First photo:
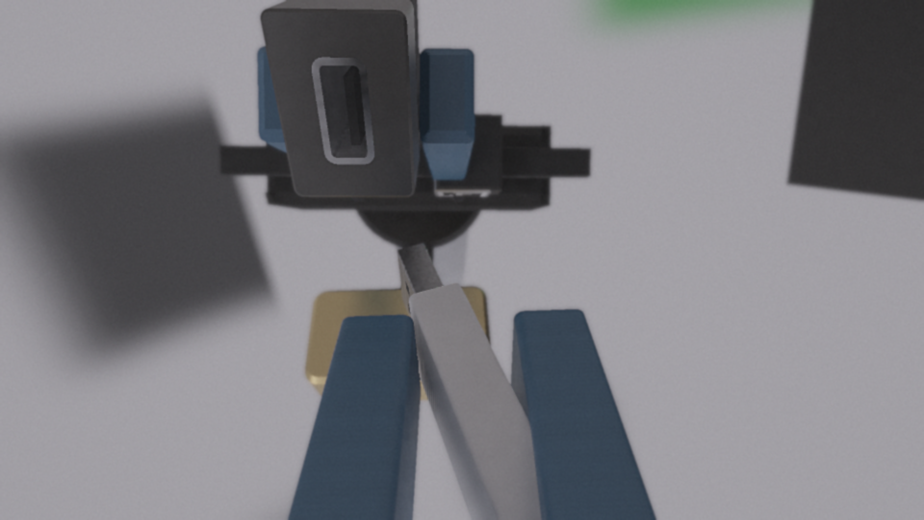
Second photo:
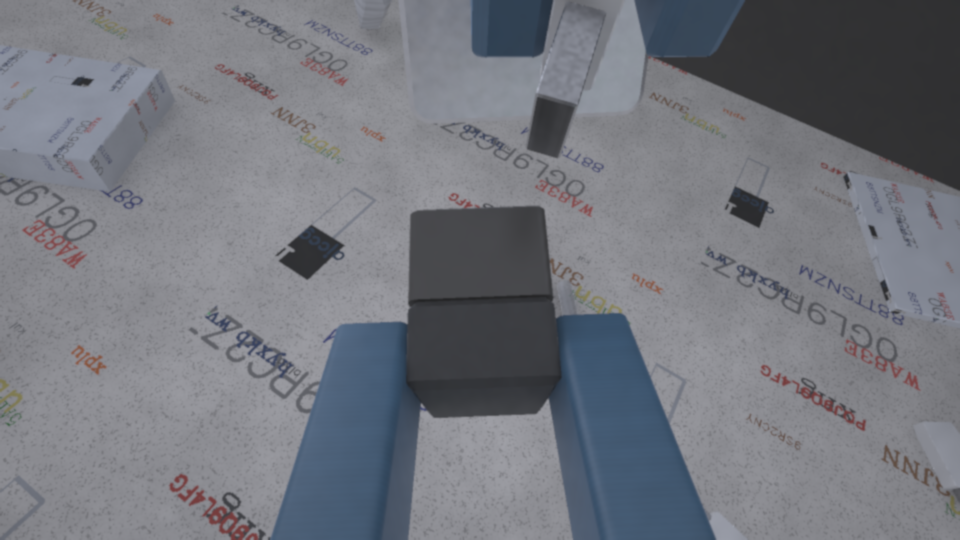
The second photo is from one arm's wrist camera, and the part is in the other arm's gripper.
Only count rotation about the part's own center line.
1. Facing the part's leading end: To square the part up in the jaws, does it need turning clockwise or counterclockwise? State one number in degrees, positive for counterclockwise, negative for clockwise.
-2
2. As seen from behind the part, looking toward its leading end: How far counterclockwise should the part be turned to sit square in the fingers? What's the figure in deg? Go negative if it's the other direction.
2
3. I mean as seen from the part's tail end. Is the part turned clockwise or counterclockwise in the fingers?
clockwise
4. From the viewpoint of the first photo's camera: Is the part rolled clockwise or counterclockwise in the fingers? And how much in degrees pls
clockwise, 2°
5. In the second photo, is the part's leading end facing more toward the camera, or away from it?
toward
